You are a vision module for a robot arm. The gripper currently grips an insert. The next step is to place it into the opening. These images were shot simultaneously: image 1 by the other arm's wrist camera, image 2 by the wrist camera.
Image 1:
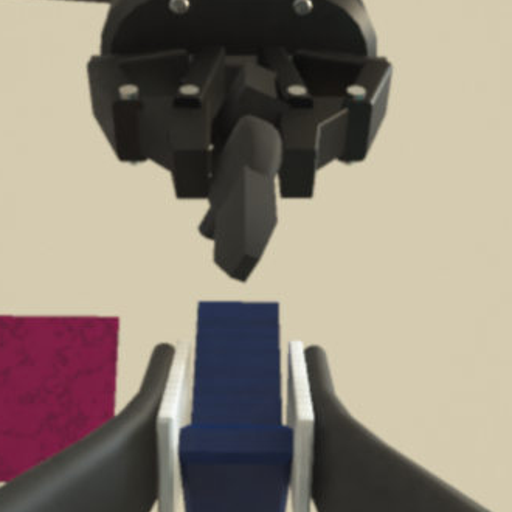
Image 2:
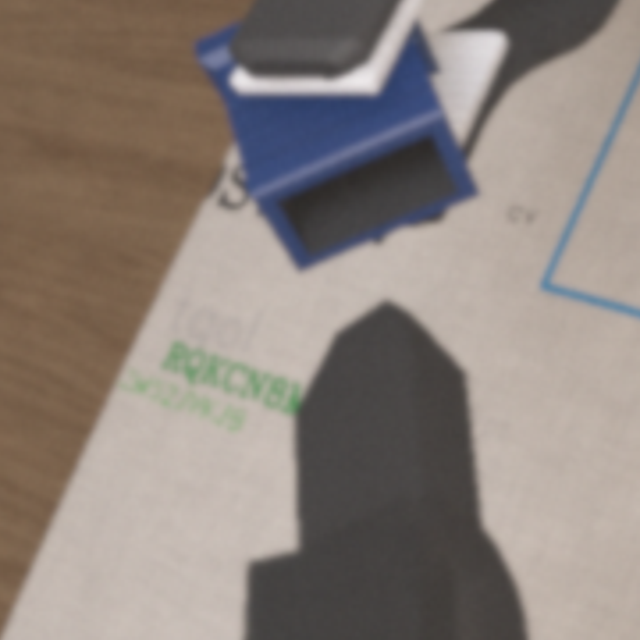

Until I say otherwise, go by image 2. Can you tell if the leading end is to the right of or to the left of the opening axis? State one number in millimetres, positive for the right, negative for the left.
-3
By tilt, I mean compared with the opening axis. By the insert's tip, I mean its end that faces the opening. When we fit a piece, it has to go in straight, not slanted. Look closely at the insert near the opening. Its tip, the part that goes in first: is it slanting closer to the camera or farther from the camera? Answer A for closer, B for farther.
A
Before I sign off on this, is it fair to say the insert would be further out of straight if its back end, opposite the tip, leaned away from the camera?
Yes
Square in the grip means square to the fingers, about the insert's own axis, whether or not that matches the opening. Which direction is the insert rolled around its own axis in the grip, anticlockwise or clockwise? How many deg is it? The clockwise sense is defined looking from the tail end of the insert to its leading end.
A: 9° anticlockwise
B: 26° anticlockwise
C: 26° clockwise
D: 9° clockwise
B
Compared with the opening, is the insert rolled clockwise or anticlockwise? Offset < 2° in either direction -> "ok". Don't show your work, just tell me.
Anticlockwise
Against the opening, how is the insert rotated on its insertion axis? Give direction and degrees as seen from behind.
Anticlockwise 25°
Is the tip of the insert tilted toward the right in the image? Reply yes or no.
yes
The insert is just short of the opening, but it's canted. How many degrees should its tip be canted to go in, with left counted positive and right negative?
+11°
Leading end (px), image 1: (245, 268)
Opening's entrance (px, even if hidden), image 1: (237, 335)
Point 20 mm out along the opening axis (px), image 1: (239, 249)
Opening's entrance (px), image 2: (368, 196)
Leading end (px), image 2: (373, 322)
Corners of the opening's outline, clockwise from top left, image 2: (274, 201), (431, 132), (459, 192), (309, 257)
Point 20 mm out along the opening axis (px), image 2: (415, 333)
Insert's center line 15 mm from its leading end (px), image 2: (382, 453)
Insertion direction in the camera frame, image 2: [-0.24, -0.83, 0.51]
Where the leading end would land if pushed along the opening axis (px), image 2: (335, 201)
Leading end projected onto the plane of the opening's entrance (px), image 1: (244, 345)
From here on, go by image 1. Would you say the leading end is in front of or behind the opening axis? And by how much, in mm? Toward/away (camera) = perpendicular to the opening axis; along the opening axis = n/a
3 mm behind
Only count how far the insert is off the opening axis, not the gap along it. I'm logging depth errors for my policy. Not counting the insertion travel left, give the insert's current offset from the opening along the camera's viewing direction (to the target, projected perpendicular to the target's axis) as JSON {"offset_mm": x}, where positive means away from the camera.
{"offset_mm": 3}
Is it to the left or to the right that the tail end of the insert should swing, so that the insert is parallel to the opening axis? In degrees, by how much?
1° right
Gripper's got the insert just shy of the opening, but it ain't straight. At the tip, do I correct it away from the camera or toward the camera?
Away
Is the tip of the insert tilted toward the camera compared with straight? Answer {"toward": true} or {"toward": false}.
{"toward": true}
